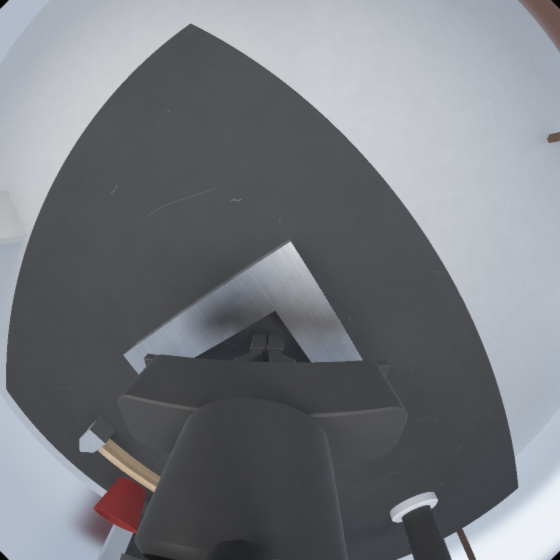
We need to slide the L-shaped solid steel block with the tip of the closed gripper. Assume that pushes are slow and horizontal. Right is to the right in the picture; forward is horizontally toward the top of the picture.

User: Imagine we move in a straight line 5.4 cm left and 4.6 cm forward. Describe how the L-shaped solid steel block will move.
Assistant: It slides along with almost no turn.
